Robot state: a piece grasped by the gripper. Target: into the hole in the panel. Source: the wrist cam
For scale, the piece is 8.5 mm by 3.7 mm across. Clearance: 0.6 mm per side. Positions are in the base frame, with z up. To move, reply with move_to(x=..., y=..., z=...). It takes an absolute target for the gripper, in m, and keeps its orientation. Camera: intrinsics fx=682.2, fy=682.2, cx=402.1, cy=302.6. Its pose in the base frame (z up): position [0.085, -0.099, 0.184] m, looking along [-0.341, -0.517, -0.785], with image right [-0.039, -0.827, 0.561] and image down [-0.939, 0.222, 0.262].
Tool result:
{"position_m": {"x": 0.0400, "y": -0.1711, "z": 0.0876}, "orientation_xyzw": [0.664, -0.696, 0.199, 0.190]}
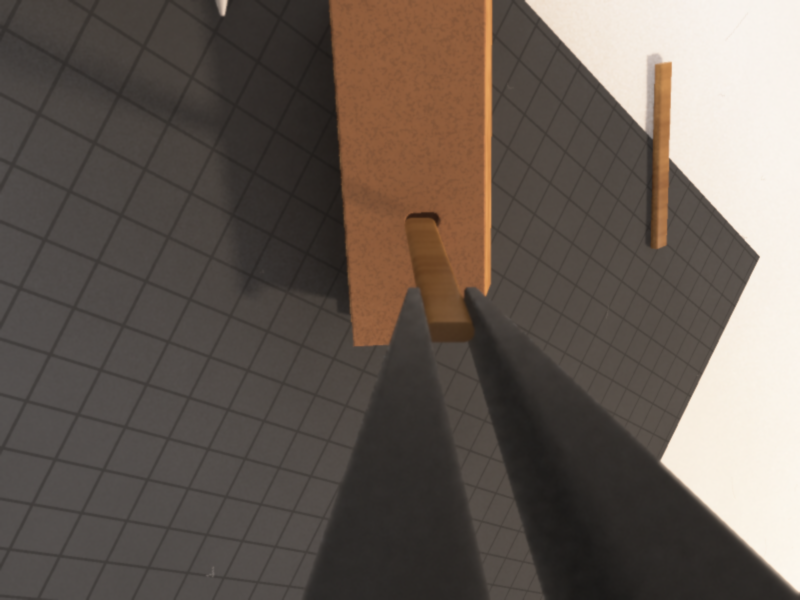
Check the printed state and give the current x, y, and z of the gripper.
{"x": 0.0400, "y": -0.1711, "z": 0.0876}
